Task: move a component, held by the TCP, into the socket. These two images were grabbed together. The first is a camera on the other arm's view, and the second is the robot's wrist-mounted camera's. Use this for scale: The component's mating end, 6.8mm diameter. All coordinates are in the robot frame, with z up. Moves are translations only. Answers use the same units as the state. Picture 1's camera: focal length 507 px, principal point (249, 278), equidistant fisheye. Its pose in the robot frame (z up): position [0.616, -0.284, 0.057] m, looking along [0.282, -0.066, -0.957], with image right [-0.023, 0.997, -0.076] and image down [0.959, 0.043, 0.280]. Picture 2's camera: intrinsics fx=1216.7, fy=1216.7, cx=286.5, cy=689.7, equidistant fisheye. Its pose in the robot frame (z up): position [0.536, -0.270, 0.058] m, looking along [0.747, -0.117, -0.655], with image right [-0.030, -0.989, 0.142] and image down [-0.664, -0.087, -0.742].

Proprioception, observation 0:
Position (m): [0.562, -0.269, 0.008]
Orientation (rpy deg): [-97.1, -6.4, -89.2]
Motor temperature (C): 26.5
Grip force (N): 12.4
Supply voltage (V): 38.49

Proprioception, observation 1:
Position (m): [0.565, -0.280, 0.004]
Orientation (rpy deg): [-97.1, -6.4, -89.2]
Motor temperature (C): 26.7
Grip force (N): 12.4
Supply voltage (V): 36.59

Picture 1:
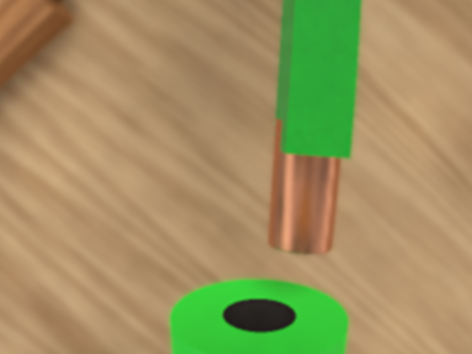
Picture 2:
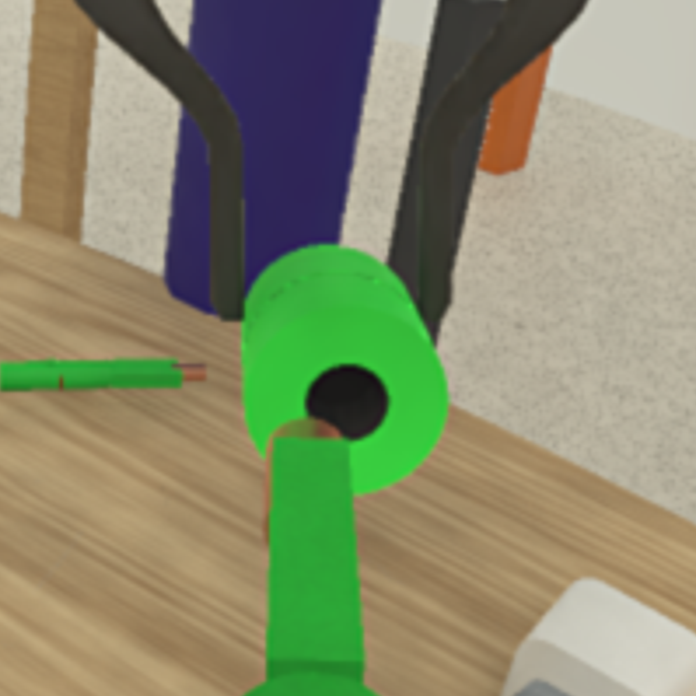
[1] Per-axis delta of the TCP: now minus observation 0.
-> [0.003, -0.011, -0.004]
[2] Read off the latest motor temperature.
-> 26.7 C
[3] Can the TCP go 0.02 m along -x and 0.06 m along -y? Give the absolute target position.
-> [0.545, -0.340, 0.004]
